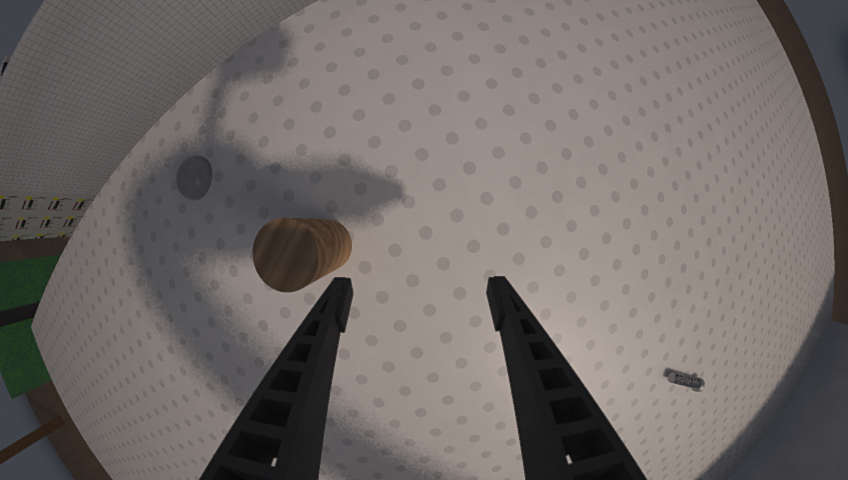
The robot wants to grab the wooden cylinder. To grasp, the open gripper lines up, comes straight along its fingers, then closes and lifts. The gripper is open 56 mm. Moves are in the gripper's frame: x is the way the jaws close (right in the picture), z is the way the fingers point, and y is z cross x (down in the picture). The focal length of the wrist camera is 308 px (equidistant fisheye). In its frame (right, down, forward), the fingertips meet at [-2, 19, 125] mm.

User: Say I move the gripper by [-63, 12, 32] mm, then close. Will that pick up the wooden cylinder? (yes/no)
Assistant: yes

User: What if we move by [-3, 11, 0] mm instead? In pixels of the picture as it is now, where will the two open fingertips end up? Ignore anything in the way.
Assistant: [350, 303] and [477, 302]

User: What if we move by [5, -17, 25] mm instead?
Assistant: [368, 221] and [492, 220]
